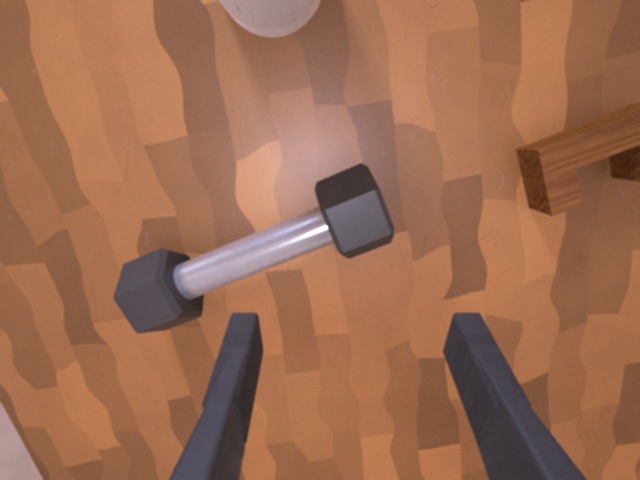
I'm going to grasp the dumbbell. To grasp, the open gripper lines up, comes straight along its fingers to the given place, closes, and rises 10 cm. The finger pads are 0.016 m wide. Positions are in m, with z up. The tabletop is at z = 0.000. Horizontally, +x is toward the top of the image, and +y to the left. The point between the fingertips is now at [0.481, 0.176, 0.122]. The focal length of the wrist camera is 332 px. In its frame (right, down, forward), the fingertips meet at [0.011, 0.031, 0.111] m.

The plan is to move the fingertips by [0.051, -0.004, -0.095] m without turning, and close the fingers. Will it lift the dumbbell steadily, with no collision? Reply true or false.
false

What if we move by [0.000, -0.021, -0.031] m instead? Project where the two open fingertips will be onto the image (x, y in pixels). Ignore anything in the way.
[324, 292] and [471, 291]

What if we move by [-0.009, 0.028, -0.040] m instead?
[217, 299] and [351, 299]

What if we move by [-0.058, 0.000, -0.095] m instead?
[291, 329] and [385, 329]

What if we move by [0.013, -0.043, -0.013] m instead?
[384, 280] and [558, 280]

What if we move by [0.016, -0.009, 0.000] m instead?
[286, 288] and [480, 287]

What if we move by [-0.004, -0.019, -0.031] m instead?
[319, 301] and [464, 300]

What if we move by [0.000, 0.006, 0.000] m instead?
[244, 332] and [429, 332]

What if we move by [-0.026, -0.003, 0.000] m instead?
[272, 397] and [446, 397]
